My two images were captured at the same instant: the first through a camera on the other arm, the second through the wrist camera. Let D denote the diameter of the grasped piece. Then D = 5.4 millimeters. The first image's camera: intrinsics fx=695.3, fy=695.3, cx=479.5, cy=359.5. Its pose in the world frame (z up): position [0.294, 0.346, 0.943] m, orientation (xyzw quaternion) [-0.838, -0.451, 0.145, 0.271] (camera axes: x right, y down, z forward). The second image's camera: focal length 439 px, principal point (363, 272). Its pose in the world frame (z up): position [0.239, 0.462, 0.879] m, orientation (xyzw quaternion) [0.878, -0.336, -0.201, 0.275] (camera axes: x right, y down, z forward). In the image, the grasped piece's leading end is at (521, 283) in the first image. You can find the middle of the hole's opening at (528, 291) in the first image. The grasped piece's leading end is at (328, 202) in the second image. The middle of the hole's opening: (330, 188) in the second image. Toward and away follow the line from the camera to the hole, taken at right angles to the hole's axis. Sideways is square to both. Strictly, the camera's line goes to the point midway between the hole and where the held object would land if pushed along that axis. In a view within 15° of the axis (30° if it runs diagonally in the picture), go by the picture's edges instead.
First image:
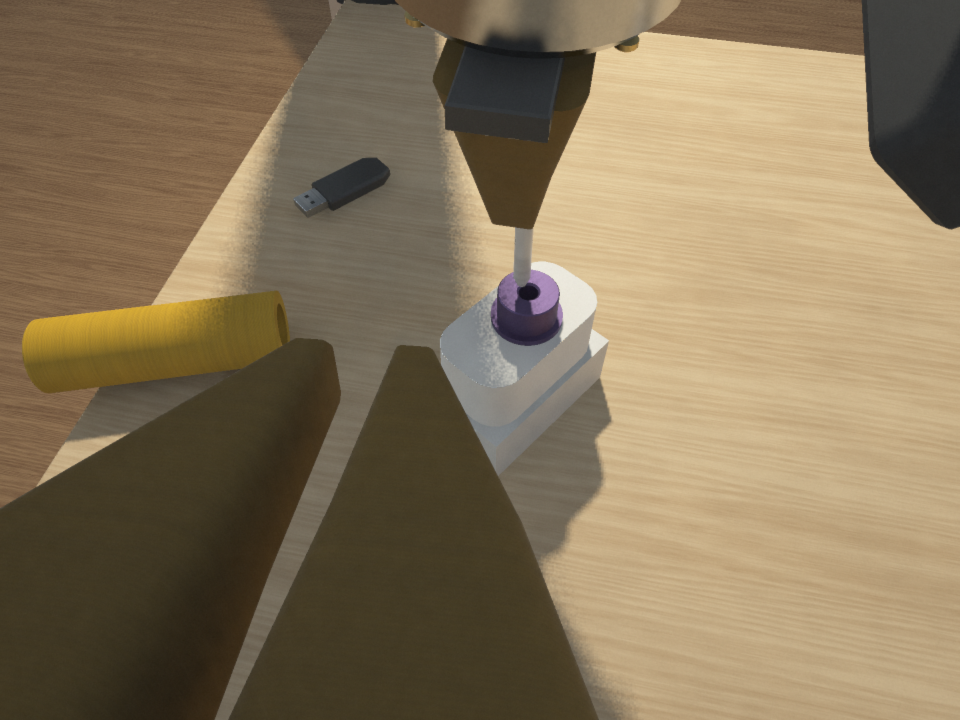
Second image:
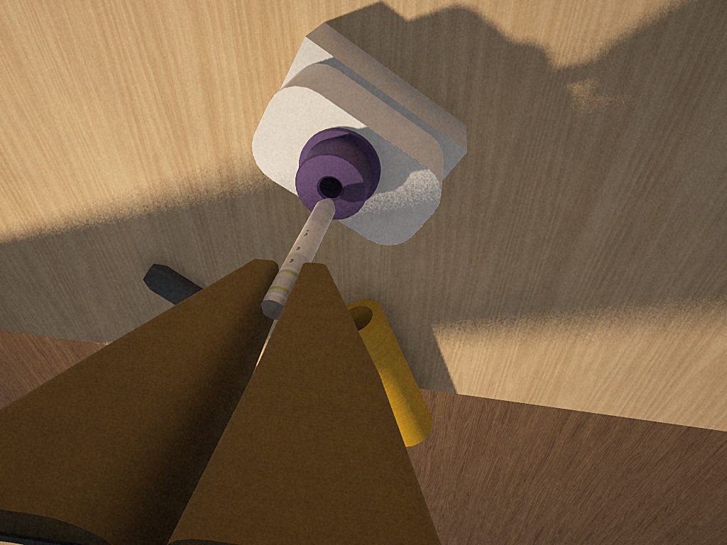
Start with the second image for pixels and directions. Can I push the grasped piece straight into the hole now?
No. Shift the grasped piece 1.2 mm to the left and 2.2 mm toward the viewer. Then push it straight in.
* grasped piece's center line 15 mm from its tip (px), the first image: (523, 248)
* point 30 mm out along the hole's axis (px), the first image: (534, 221)
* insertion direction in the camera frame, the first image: [0.00, 0.58, 0.81]
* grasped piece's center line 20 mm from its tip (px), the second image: (306, 245)
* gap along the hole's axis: 3.3 mm
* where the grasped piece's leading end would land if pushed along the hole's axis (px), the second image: (331, 196)
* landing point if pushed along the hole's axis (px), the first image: (521, 290)

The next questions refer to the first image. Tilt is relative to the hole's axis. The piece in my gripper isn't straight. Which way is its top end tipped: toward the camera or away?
Away from the camera.

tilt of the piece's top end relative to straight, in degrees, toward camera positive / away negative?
-2°
